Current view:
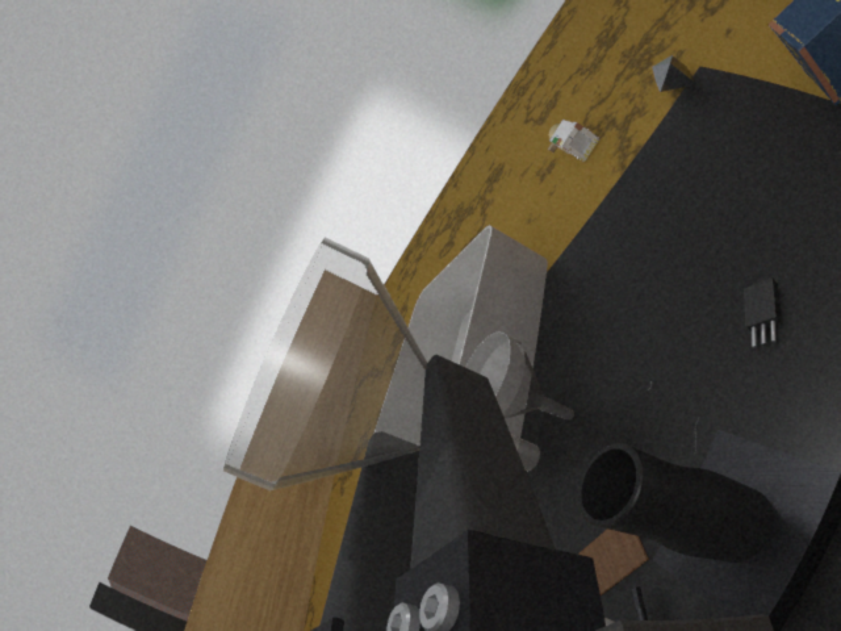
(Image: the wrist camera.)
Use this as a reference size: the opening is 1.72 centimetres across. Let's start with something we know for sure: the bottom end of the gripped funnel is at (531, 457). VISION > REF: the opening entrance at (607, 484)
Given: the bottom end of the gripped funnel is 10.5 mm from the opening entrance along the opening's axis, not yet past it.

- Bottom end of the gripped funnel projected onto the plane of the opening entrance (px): (560, 468)
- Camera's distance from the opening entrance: 10.7 cm
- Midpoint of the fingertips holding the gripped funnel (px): (424, 410)
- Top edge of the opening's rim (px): (620, 449)
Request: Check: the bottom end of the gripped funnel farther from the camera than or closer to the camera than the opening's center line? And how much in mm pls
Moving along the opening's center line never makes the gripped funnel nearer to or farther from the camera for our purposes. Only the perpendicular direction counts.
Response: Farther, 18.9 mm
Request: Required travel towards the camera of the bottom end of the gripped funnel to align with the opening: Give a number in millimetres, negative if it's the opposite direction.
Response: 18.9
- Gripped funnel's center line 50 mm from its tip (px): (346, 385)
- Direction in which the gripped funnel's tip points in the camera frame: [0.88, 0.42, 0.24]
